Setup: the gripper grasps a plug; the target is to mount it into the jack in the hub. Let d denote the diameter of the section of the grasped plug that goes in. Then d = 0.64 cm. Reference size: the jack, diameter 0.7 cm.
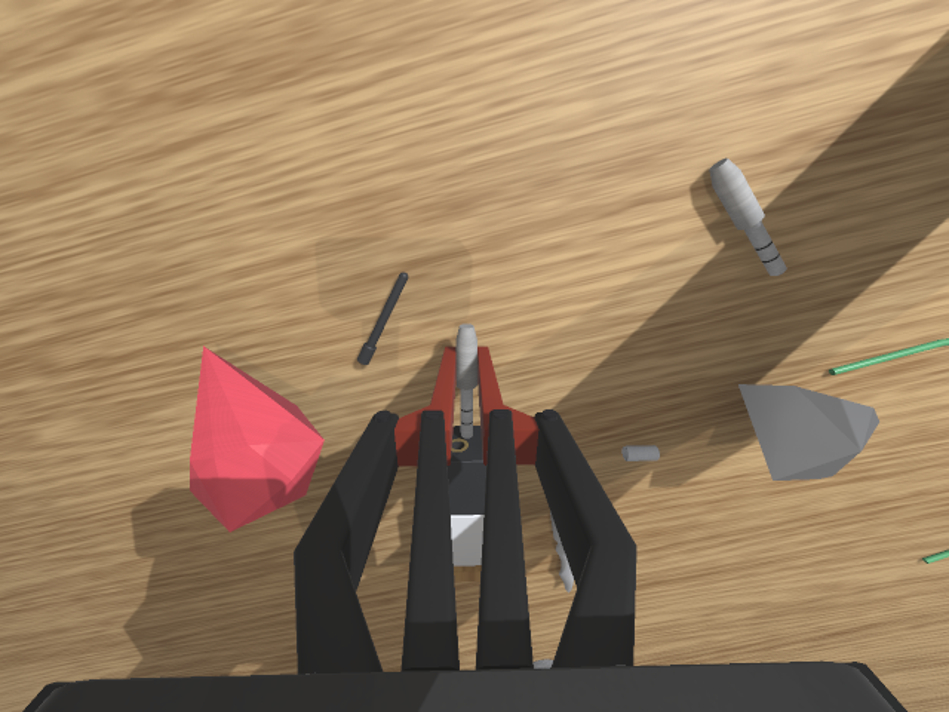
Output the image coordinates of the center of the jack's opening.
[457, 445]
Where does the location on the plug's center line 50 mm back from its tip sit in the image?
[466, 346]
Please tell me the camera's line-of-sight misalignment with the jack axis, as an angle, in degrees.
52°
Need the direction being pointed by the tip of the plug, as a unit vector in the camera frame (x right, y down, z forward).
[-0.01, 0.92, 0.39]
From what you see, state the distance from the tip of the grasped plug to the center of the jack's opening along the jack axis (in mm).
1.3 mm
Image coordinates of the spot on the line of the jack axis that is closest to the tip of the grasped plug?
[457, 443]
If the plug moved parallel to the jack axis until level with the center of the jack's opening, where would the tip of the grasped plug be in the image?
[466, 438]
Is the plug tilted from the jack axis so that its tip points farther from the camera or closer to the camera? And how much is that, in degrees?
0°
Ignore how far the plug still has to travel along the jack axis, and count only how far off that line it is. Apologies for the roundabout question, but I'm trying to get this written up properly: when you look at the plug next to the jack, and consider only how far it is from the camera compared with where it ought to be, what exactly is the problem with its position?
It's too far from the camera
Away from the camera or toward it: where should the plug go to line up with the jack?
Toward it
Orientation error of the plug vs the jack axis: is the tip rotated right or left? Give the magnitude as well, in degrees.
left, 1°
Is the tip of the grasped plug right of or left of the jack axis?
right
